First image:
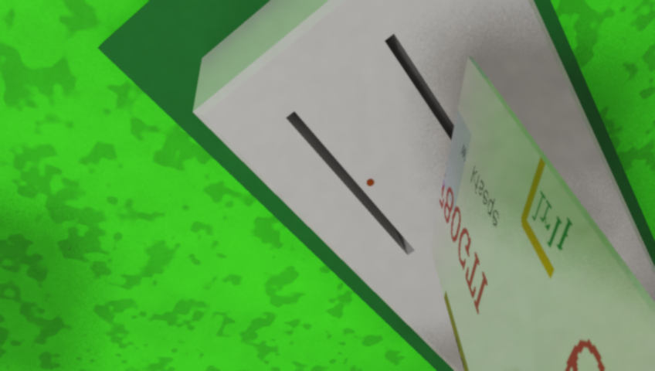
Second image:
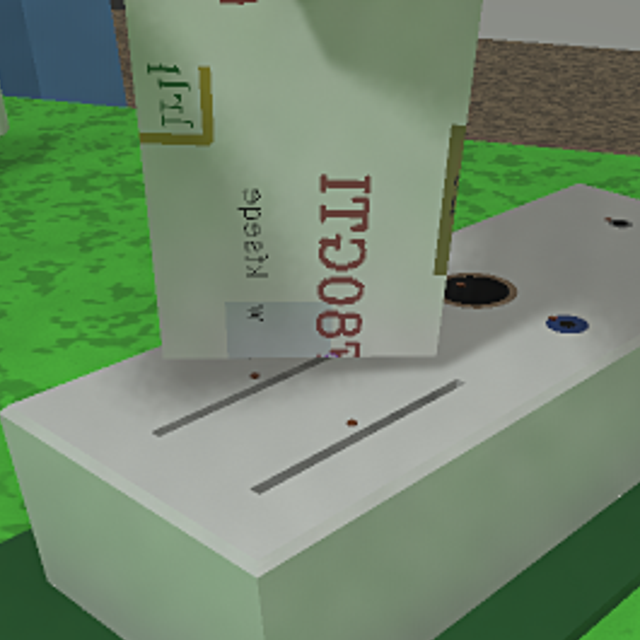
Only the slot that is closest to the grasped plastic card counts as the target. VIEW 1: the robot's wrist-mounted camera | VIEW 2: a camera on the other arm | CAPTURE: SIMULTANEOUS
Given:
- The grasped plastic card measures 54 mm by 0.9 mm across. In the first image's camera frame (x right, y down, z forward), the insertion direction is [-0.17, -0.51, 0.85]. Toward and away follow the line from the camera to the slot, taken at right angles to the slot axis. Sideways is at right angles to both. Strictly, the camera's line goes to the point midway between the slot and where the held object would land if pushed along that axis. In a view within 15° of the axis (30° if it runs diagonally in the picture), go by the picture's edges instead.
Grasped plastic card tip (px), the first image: [448, 163]
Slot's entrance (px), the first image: [448, 126]
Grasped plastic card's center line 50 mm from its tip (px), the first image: [515, 327]
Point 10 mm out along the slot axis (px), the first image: [464, 143]
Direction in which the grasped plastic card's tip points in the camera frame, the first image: [-0.01, -0.56, 0.83]
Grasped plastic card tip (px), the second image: [303, 356]
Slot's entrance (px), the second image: [268, 383]
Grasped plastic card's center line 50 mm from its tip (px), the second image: [307, 98]
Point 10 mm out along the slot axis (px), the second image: [264, 337]
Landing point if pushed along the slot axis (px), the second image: [305, 383]
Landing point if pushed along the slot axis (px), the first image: [439, 153]
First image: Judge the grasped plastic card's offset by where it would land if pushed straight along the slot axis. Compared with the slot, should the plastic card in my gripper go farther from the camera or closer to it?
It should go closer to the camera.
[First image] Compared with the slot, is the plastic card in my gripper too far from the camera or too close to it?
It's too far from the camera.
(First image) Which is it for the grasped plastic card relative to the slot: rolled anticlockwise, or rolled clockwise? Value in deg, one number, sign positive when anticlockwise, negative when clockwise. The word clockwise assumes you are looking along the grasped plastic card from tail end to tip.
-38
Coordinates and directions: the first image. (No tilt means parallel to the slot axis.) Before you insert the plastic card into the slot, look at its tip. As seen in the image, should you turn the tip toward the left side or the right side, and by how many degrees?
The left side, 9 degrees
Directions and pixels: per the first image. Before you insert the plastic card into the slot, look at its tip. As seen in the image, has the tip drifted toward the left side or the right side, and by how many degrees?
The right side, 9 degrees
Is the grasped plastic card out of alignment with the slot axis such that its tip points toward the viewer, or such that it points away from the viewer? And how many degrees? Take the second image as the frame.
Away, 9°
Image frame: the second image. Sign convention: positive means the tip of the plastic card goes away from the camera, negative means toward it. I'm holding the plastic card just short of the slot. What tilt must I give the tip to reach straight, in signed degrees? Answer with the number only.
-9
